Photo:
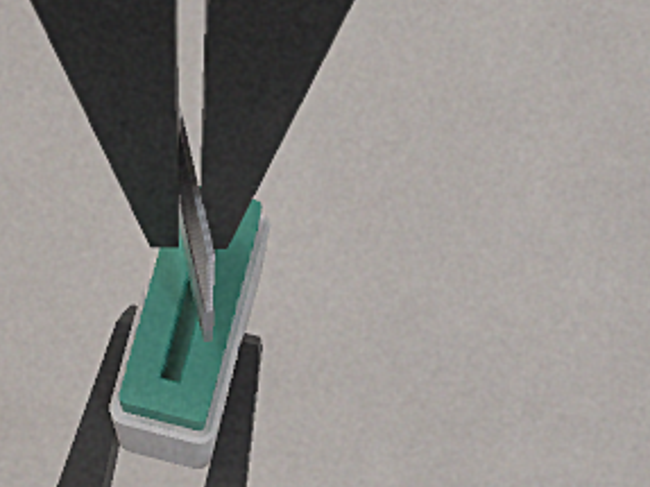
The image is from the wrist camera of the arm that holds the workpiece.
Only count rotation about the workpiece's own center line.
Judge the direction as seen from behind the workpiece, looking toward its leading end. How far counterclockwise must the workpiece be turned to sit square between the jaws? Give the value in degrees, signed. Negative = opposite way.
-12.8
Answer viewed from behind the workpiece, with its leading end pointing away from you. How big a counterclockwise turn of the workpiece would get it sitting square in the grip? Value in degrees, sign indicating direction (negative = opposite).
-12.8
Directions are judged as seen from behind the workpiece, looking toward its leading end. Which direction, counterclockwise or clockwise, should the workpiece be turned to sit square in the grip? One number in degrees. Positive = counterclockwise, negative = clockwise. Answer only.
-12.8
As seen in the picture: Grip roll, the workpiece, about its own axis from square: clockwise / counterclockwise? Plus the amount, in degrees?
Counterclockwise, 12.8 degrees
